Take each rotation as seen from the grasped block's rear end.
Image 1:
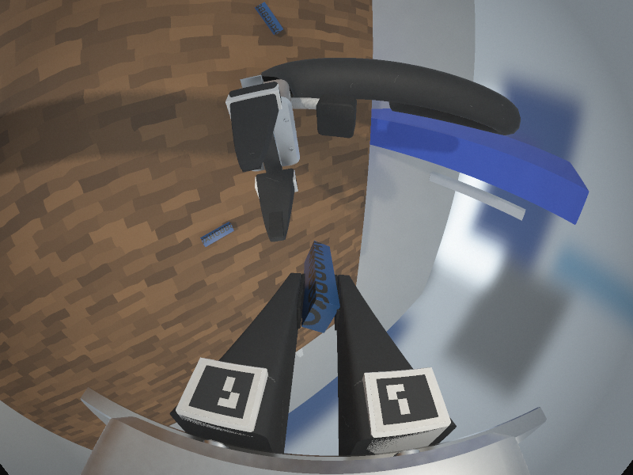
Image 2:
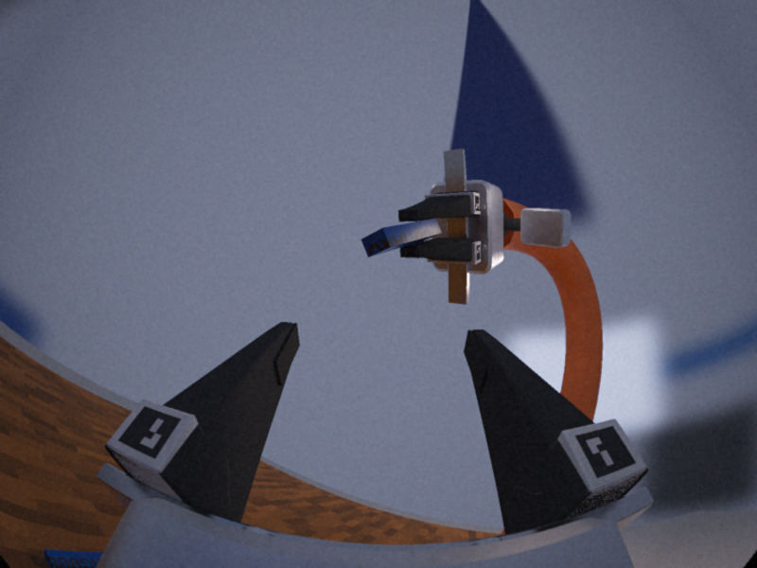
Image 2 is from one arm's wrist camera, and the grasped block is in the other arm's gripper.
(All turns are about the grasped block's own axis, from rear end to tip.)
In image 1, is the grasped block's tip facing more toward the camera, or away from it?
away
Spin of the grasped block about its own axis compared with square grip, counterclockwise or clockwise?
clockwise
